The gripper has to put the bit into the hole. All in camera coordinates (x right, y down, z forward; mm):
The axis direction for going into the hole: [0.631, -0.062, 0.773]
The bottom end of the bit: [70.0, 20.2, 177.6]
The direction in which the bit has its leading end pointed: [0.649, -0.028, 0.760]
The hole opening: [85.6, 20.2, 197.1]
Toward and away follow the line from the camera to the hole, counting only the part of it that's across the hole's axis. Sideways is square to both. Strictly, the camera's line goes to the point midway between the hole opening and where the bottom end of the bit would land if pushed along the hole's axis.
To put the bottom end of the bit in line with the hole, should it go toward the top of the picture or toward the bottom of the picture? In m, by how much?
0.0013 m down

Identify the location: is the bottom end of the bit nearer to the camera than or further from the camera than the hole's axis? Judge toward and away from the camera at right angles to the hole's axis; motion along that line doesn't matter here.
Nearer

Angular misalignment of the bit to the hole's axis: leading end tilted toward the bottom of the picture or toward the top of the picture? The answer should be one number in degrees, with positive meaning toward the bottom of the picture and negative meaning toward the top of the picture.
+2
